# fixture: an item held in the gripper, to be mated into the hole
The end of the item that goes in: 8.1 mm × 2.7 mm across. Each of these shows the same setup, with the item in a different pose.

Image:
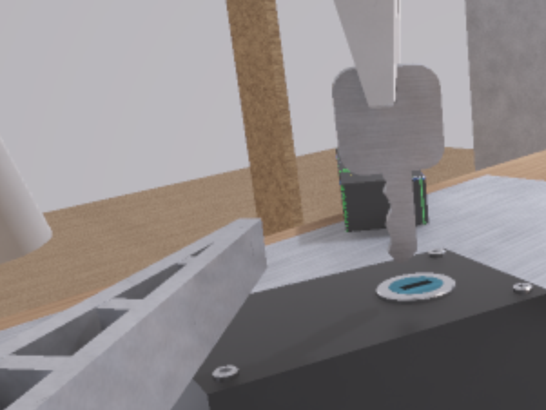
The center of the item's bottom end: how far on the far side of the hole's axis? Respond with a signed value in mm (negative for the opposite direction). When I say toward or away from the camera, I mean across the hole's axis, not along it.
-1.7
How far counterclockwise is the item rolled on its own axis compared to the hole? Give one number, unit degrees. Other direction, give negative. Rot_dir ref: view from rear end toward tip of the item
-20.9
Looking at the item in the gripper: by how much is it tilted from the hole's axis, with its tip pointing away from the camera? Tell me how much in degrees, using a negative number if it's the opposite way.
3.4

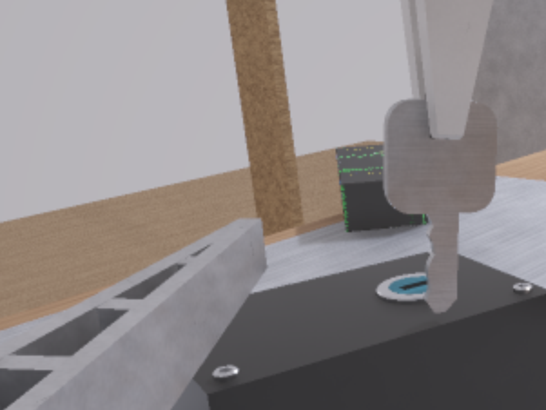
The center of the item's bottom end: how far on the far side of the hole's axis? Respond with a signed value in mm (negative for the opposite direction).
-21.7
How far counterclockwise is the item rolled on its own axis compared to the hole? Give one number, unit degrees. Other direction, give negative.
-15.4
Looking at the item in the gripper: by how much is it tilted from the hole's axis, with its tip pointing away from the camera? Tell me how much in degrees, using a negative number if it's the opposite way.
-3.0

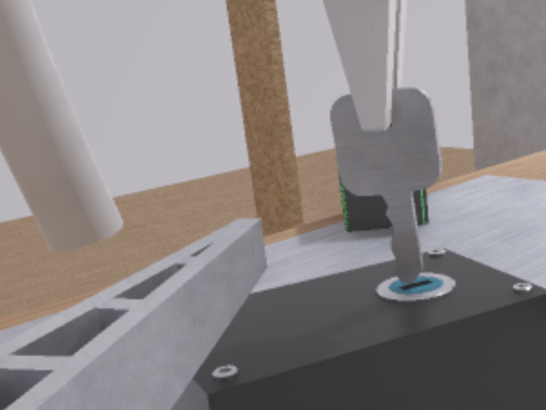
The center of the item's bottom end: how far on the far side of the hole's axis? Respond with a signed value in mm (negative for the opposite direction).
-0.8
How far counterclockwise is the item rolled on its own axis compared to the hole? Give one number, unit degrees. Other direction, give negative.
-38.5
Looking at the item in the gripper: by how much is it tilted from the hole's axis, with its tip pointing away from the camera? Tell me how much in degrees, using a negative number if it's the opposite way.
-4.2
